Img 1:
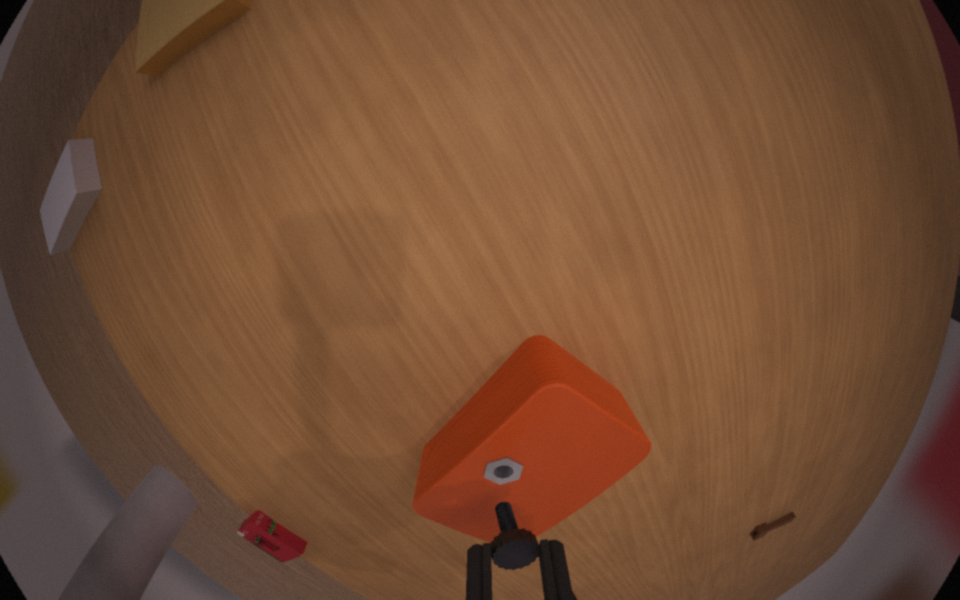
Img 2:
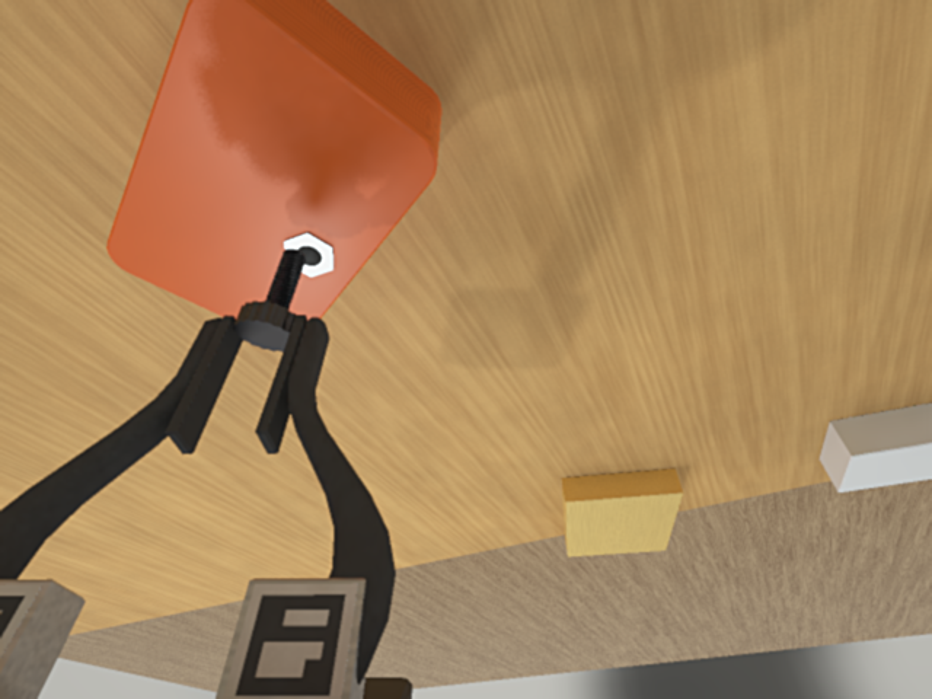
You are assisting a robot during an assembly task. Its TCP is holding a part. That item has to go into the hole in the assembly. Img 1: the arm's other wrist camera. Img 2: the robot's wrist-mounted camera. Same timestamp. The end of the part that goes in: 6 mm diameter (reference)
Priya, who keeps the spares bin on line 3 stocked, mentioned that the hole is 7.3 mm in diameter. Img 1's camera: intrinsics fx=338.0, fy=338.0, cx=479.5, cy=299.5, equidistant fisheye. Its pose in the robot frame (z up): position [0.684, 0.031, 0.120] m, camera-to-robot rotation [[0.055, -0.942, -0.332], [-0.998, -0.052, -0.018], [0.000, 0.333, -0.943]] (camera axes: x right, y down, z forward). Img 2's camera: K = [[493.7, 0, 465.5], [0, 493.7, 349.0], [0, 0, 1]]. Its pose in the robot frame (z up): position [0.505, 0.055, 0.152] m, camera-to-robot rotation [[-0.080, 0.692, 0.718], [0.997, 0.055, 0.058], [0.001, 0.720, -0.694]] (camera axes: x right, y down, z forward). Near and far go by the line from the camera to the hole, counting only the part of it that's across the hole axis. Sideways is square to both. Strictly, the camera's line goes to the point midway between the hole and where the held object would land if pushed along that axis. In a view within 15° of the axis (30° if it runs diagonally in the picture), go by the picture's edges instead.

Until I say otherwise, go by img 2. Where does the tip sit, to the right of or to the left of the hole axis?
left
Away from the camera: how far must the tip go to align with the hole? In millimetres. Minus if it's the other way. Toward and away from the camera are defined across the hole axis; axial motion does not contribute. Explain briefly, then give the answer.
Img 2: tip at (295, 255), hole at (309, 256)
Img 1: tip at (503, 507), hole at (503, 472)
Let g be the gap along the axis, d the offset away from img 2's camera, and s the offset to the right in img 2
s ≈ -3.4 mm
In img 2 it looks 1.1 mm out along the axis: 0.63 g + 0.78 d + 0.01 s = 1.1
In img 1 it looks 13.0 mm out along the axis: 0.75 g - 0.55 d - 0.36 s = 13.0
Solving: g = 10.5 mm, d = -7.1 mm
Answer: 7.1
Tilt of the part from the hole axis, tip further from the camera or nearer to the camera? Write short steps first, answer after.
If it were straight, the part would be seen about 39° from end-on
It's seen about 55° from end-on
Its back end leans 55 - 39 = 16° further from the camera, so its tip points nearer to the camera
Answer: nearer
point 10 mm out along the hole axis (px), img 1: (504, 493)
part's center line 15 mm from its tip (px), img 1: (510, 535)
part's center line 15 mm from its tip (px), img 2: (277, 303)
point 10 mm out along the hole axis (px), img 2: (301, 278)
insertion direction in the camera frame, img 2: [0.00, -0.72, 0.69]
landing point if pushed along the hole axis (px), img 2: (304, 232)
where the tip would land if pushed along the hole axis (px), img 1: (501, 485)
